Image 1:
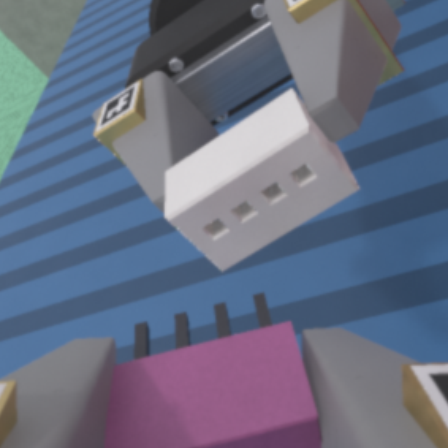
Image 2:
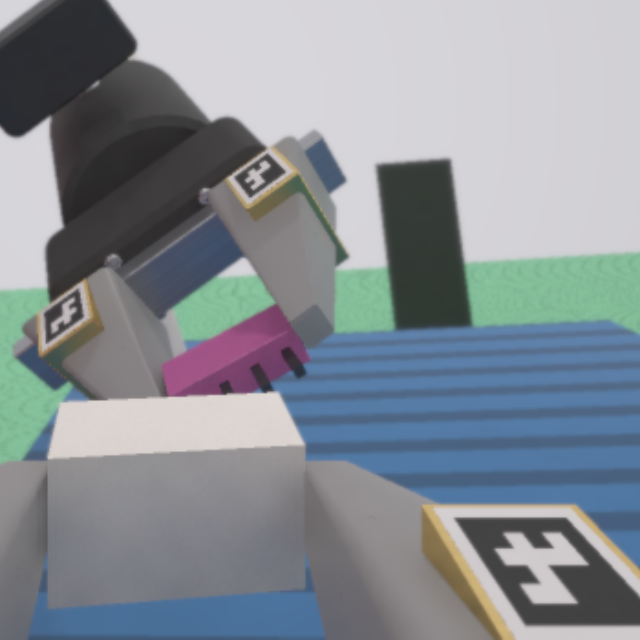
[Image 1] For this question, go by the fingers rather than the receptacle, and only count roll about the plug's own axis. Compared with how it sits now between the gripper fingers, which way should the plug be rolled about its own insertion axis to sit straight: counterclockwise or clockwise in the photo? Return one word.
clockwise
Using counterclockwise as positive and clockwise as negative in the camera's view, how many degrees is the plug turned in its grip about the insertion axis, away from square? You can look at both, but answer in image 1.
+10.0°
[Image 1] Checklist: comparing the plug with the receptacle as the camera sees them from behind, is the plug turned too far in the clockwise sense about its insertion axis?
Yes
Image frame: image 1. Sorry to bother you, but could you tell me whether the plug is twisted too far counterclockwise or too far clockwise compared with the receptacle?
Clockwise
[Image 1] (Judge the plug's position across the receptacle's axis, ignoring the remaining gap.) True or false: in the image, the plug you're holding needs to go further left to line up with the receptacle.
False
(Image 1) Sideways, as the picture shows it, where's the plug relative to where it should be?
Too far left
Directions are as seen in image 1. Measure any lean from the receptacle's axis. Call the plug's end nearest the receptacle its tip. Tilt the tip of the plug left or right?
Right
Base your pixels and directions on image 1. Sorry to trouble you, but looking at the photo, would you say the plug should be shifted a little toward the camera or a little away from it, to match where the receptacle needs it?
toward
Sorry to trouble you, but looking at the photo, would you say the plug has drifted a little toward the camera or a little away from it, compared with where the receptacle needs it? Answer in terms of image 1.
away
